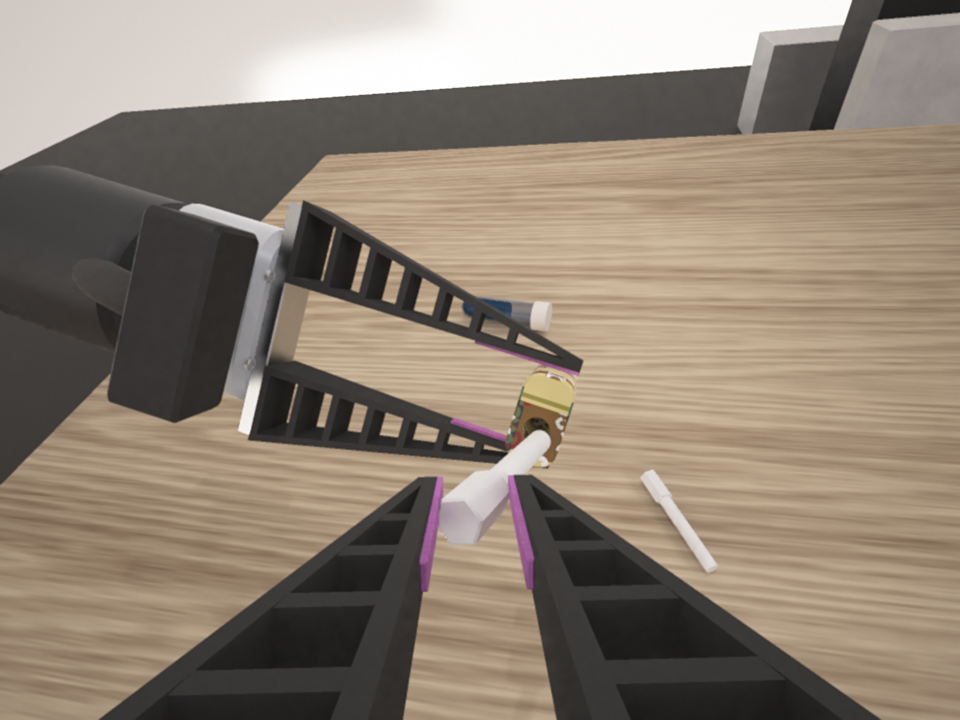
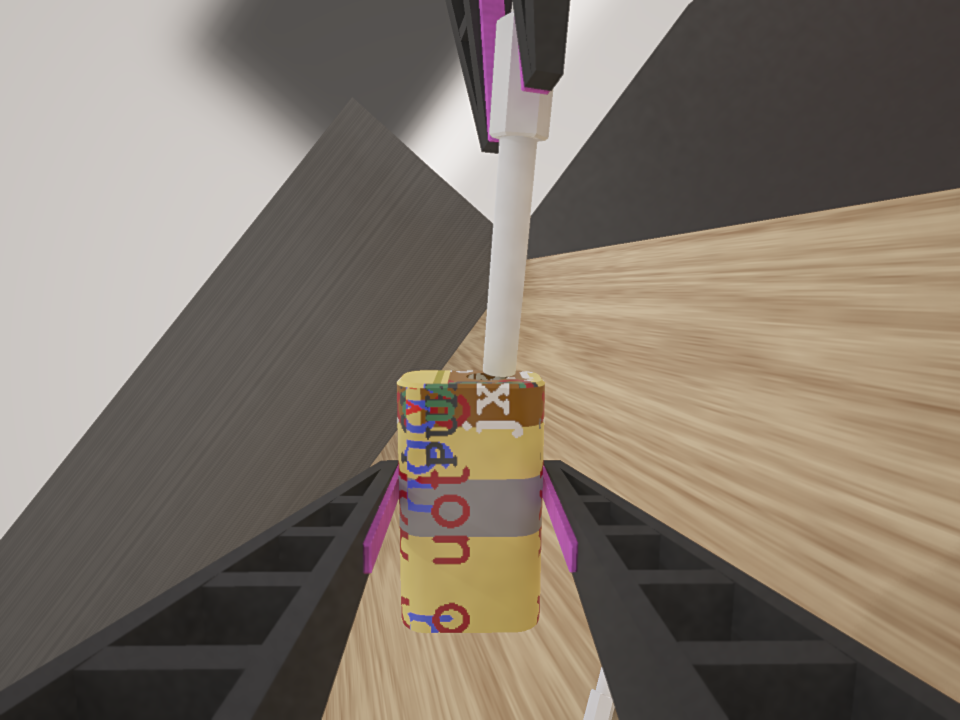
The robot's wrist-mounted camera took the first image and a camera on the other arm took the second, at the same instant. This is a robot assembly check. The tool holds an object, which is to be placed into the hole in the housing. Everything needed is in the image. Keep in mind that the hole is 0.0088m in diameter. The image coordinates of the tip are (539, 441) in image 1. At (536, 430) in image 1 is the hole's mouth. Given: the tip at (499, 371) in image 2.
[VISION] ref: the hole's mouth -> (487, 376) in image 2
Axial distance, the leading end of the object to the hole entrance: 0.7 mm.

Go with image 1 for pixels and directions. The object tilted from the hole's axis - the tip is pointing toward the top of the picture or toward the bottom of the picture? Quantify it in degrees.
up, 1°
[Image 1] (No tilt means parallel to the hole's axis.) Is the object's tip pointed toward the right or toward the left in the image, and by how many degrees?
Toward the right, 10°
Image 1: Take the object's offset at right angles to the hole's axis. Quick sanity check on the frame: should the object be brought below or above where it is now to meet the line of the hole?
Above
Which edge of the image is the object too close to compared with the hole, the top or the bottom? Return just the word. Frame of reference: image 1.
bottom
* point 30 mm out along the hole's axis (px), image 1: (526, 457)
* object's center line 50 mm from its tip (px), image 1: (482, 497)
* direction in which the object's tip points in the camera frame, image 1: [0.37, -0.10, 0.93]
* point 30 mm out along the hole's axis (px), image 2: (488, 227)
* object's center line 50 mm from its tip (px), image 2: (521, 109)
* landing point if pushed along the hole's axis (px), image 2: (499, 374)
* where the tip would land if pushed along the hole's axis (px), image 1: (540, 440)
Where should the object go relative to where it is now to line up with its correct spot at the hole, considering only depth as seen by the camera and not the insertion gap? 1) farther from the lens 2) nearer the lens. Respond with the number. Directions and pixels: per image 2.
2
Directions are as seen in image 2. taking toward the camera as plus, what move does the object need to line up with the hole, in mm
+2.1 mm
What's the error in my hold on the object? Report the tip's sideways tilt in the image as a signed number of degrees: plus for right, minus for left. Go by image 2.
-4°
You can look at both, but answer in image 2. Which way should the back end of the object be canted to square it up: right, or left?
It should be canted left.
